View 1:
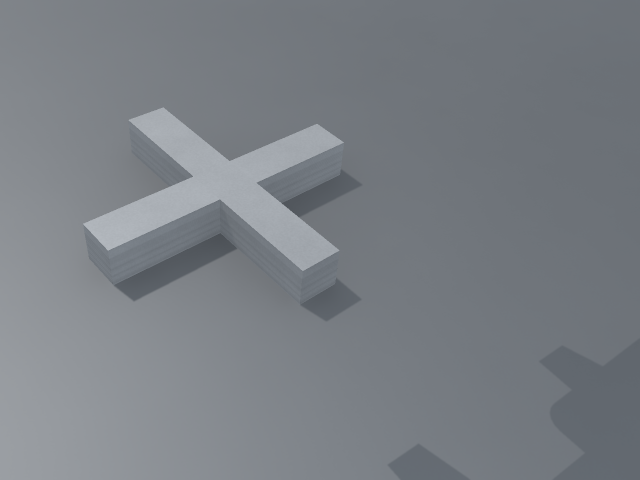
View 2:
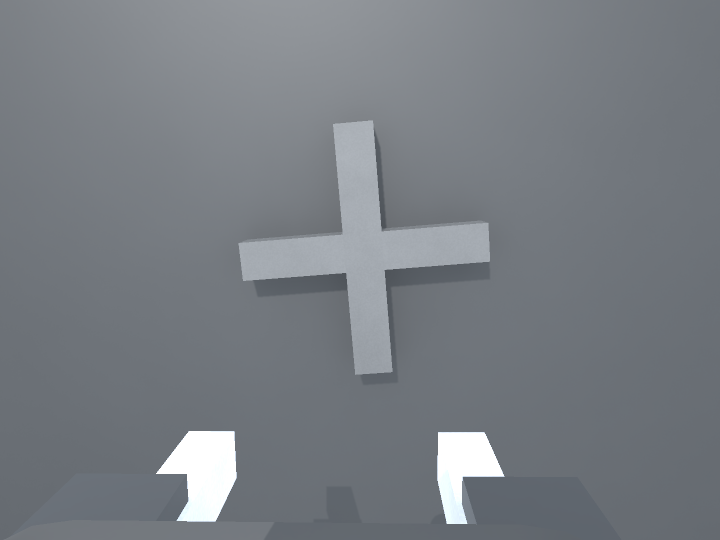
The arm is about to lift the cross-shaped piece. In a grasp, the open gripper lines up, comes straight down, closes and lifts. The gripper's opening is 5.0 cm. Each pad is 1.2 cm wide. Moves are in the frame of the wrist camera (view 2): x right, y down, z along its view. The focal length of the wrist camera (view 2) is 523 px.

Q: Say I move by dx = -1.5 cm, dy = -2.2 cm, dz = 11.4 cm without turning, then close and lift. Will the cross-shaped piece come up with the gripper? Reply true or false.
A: false

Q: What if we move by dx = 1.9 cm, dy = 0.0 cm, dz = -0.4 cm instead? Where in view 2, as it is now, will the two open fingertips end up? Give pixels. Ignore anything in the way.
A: (311, 461) and (522, 462)

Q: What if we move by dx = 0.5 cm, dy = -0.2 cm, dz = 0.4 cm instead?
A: (258, 442) and (455, 443)

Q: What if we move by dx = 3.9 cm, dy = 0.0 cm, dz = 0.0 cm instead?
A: (393, 454) and (597, 455)

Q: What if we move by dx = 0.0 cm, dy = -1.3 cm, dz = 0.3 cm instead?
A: (238, 400) and (435, 401)
